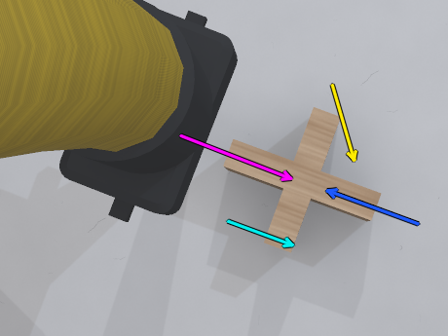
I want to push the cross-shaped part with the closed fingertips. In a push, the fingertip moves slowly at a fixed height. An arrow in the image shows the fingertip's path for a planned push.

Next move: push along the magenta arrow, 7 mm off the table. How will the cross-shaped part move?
It slides along with almost no turn.

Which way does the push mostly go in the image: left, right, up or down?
right

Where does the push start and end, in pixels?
From [181, 135] to [290, 178]
